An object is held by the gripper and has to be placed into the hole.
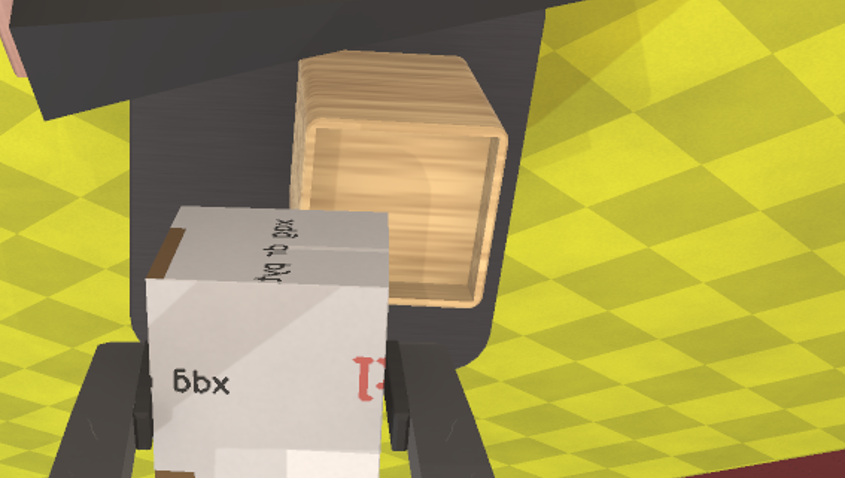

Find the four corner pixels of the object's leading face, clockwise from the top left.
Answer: (181,205), (388,211), (379,396), (187,387)
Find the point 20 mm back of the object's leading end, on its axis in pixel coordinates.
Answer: (268,376)
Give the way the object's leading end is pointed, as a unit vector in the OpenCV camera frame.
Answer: [0.11, -0.43, 0.89]
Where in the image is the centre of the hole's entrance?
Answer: (397,218)
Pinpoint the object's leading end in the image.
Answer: (283,303)
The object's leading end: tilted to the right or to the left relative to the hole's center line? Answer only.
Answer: right
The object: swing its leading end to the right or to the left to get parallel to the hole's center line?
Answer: left
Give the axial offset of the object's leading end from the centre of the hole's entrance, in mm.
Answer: 32.0 mm
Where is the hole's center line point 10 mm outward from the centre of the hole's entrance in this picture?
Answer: (404,245)
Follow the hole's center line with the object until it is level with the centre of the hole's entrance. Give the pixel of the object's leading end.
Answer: (280,207)
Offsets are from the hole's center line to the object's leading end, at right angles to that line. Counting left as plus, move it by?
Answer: -17.2 mm
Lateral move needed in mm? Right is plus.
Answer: 17.2 mm
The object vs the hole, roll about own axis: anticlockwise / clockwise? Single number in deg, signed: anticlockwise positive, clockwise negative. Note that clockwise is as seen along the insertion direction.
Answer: 3
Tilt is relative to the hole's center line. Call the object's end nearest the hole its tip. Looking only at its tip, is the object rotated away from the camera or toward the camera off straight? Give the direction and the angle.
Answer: Away from the camera, 4°
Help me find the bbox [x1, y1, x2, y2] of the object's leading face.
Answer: [181, 205, 388, 396]
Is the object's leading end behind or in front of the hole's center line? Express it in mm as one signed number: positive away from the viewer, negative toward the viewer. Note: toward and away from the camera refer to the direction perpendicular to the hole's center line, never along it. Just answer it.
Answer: -4.6
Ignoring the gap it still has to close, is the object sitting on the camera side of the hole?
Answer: Yes
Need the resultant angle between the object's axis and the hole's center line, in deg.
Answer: 6°
